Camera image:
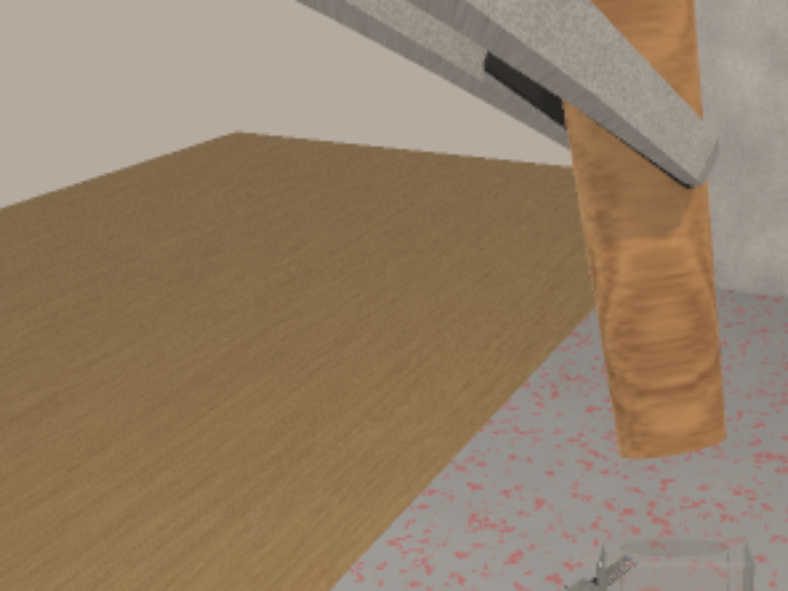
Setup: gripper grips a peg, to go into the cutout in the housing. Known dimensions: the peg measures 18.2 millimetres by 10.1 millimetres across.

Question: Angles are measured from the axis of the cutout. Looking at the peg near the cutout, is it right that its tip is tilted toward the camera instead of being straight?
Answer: No
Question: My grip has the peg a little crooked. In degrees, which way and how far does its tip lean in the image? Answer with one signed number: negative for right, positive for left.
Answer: -7°
